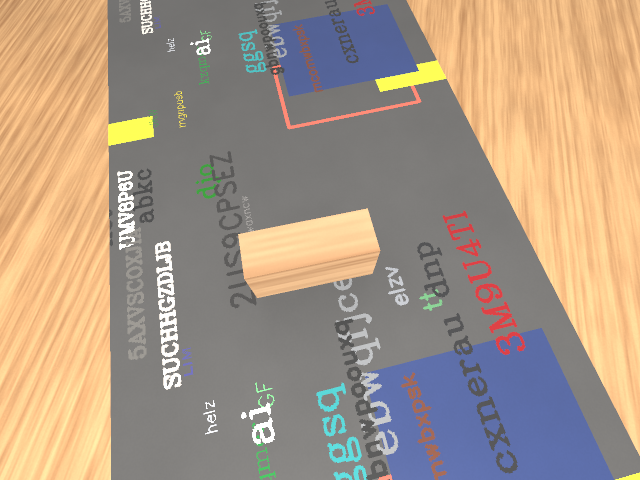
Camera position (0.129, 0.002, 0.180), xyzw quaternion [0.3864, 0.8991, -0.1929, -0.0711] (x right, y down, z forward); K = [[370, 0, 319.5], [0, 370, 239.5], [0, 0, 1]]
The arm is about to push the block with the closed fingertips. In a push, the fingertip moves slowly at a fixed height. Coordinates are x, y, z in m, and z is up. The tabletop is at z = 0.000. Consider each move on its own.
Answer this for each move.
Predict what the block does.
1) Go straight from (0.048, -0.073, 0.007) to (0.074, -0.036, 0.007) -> It slides, and turns clockwise by about 45° (seen from above).
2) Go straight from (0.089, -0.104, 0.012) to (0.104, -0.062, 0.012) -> It slides, and turns counterclockwise by about 30° (seen from above).
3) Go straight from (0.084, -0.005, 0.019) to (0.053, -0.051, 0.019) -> It slides, and turns counterclockwise by about 55° (seen from above).
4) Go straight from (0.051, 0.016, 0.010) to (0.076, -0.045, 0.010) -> It slides, and turns counterclockwise by about 15° (seen from above).
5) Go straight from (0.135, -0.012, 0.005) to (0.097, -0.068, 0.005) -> It slides, and turns clockwise by about 55° (seen from above).
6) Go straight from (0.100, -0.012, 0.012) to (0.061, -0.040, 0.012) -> It slides, and turns counterclockwise by about 45° (seen from above).
